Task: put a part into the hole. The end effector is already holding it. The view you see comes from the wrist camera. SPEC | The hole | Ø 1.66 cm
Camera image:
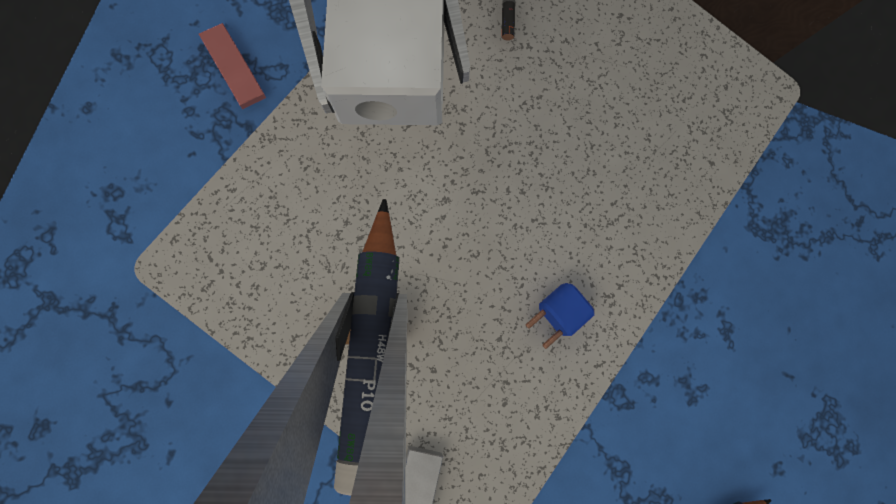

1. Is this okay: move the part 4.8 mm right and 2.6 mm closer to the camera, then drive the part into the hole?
Not yet. That move goes the wrong way. Swing the part's back end 3 degrees right, pivoting on its leading end. Shift the part 4.8 mm left and 2.6 mm closer to the camera. Then slide it straight in.

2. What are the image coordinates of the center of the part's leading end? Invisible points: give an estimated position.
(384, 199)

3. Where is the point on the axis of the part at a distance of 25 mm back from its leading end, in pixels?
(378, 262)

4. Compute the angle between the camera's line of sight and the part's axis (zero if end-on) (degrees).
72

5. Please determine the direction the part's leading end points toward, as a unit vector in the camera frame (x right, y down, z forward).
[0.06, -0.97, 0.23]

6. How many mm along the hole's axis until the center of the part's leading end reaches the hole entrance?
35.4 mm

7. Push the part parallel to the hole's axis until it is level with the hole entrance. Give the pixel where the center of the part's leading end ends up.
(388, 114)
